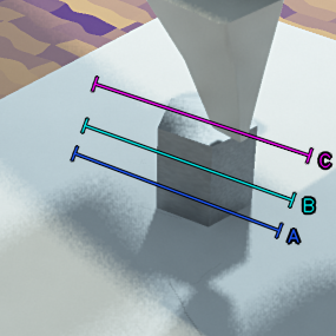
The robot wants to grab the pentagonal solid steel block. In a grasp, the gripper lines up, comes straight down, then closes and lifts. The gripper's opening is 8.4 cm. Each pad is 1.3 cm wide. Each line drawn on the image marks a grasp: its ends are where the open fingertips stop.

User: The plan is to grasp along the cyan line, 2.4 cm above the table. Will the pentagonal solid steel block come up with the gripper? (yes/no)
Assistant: yes
